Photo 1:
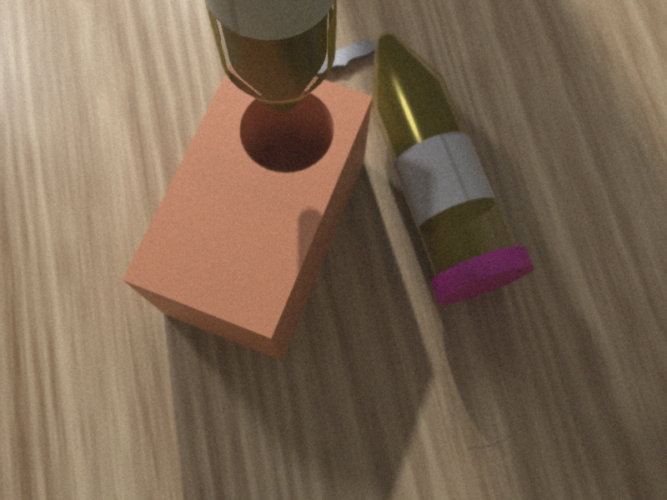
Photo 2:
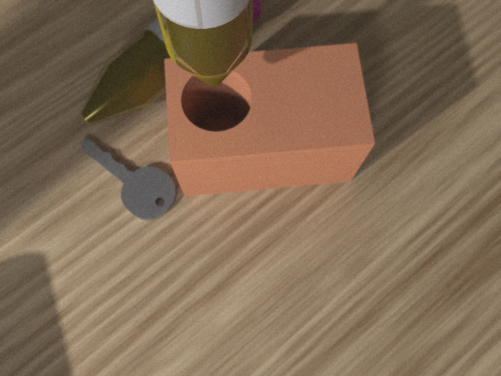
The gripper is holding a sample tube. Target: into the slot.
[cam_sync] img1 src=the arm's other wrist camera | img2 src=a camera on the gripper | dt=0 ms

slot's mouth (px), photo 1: (286,129)
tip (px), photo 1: (283,101)
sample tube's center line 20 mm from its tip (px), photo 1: (278,57)
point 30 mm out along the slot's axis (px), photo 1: (279,70)
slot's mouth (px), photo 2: (216,98)
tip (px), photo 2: (213,77)
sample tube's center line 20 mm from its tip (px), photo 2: (209,43)
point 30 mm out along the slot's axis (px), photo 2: (210,54)
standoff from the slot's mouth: 15.7 mm
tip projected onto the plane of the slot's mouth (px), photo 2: (216,98)
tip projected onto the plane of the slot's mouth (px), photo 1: (287,129)
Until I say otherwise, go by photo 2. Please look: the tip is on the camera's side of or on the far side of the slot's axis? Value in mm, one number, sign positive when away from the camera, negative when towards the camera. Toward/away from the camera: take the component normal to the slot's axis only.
0.1
